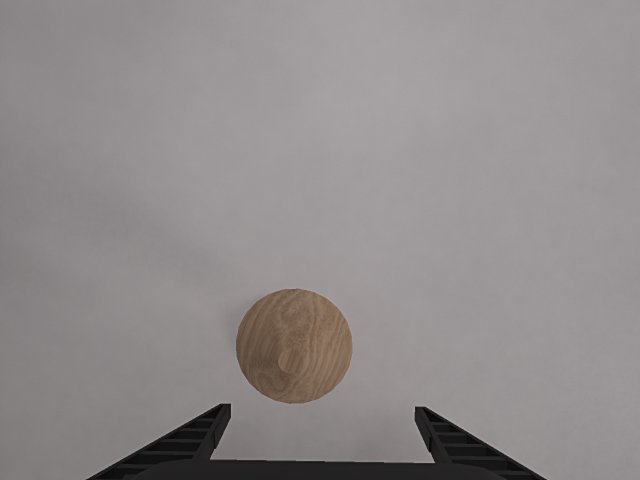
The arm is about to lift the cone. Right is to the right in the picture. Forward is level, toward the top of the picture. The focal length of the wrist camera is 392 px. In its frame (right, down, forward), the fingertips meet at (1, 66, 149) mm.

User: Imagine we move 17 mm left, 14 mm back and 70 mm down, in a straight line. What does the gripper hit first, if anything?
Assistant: The table

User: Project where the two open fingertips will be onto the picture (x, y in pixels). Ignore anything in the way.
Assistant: (231, 374) and (355, 376)

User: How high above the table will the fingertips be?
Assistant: -16 mm
